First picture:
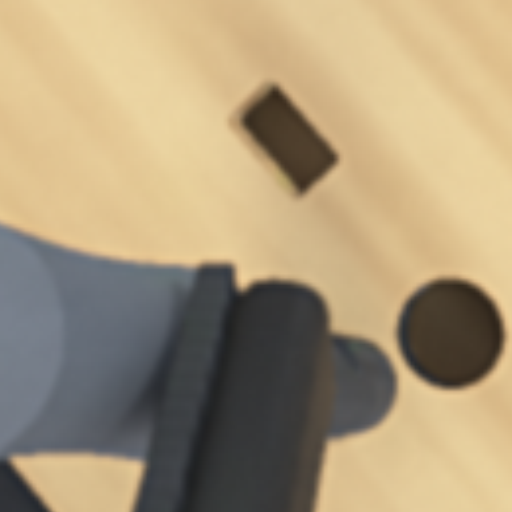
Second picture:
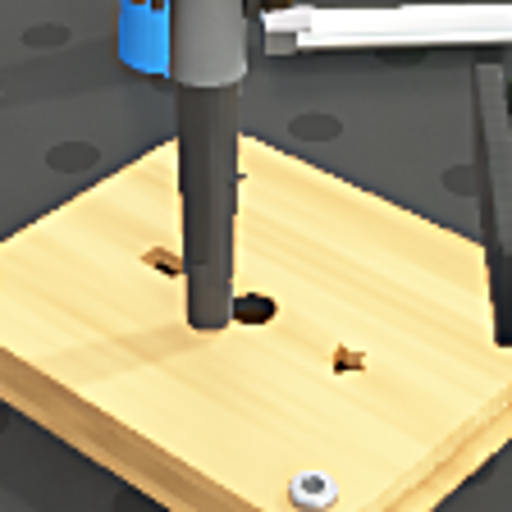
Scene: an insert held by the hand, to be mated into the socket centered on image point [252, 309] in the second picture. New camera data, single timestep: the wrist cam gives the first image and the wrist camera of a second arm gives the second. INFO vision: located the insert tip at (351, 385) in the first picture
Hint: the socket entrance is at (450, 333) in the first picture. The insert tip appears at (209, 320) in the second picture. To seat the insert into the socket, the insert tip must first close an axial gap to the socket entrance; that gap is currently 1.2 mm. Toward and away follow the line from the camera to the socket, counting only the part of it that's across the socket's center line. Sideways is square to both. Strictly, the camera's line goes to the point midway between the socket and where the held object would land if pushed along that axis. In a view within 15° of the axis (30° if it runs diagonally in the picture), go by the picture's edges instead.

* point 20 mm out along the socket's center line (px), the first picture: (360, 364)
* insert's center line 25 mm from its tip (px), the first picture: (234, 372)
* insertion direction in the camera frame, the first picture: [0.26, 0.02, 0.97]
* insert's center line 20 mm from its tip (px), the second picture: (207, 180)
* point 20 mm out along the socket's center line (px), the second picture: (248, 181)
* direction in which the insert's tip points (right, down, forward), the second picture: [0.02, 0.95, 0.33]
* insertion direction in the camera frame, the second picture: [0.04, 0.89, 0.44]
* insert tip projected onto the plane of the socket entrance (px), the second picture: (209, 327)
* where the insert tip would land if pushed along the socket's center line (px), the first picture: (356, 383)

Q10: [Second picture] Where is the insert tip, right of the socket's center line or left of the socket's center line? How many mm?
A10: 5.6 mm left

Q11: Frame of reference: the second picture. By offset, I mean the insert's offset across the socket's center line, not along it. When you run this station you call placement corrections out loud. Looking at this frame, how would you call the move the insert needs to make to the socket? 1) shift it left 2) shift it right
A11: 2

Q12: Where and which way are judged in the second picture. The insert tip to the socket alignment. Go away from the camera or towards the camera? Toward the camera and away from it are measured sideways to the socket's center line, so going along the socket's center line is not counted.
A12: away

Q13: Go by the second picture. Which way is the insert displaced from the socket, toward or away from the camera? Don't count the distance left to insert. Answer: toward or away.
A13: toward

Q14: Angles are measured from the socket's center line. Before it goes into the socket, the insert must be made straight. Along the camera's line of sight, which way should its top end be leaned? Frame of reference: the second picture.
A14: Toward the camera

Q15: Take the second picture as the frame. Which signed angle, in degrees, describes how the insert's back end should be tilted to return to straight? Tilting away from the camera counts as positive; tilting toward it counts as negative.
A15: -7°
